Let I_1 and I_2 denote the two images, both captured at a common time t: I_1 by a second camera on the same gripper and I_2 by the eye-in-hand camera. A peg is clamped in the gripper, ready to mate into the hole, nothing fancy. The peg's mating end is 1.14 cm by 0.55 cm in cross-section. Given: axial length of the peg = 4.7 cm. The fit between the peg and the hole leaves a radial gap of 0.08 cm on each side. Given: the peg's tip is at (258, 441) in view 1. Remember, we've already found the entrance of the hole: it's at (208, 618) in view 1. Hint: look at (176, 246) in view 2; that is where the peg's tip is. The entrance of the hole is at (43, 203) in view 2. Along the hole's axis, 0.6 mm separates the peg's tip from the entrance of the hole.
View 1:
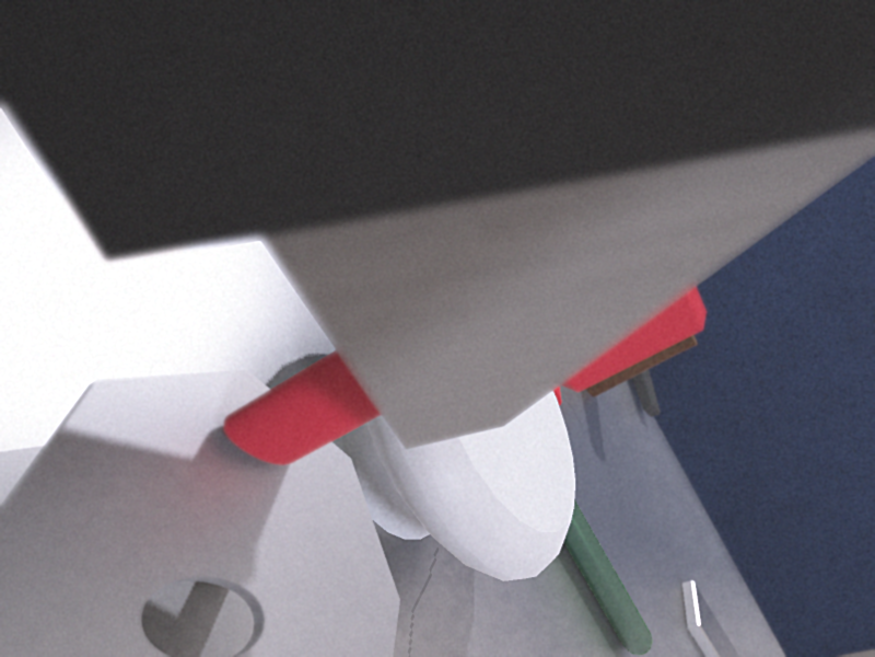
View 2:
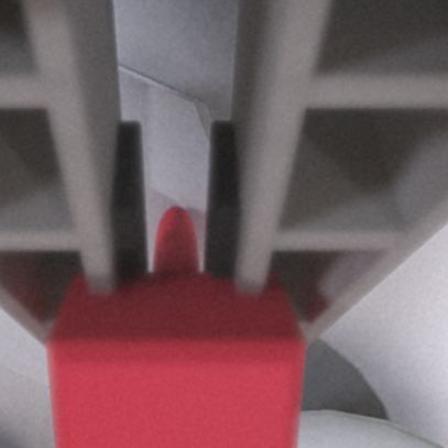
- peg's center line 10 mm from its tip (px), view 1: (328, 401)
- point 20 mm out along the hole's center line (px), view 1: (380, 559)
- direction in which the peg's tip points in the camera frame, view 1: [-0.83, 0.48, 0.29]
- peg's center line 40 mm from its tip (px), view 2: (176, 405)
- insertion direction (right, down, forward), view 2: [0.11, -0.30, 0.95]
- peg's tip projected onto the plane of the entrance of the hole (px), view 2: (176, 245)
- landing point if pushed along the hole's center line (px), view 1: (254, 443)
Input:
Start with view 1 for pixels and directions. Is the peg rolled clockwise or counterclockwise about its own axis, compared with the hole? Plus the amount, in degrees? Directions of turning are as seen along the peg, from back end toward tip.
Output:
0.0°
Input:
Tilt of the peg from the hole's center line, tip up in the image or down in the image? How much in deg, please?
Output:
down, 3.8°
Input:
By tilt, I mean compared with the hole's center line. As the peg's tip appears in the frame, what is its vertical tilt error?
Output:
Tip tilted down
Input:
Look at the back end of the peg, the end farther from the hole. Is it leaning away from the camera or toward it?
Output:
Away
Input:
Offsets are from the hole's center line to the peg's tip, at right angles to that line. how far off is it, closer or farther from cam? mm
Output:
farther, 12.6 mm
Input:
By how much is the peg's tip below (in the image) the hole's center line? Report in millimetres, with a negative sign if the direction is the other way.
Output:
-13.9
